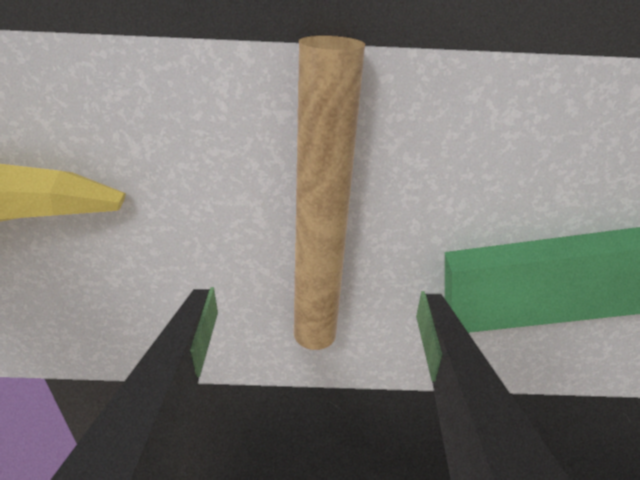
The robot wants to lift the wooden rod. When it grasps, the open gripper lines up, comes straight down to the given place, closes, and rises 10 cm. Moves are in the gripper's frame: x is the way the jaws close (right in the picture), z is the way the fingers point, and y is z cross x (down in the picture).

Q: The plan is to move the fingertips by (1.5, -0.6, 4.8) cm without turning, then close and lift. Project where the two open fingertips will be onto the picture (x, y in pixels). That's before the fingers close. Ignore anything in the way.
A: (271, 216) and (435, 219)

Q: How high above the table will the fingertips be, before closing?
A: 0.9 cm

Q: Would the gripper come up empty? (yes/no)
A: no

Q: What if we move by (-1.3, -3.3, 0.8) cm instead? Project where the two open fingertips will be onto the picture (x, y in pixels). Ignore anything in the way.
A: (168, 207) and (388, 212)

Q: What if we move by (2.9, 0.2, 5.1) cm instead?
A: (303, 228) and (461, 231)

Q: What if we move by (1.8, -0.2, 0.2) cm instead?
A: (268, 292) and (469, 296)

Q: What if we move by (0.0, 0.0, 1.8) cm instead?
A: (225, 268) and (410, 272)

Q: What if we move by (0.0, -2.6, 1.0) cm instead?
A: (213, 224) and (424, 228)

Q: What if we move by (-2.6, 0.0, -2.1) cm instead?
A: (122, 344) and (349, 348)
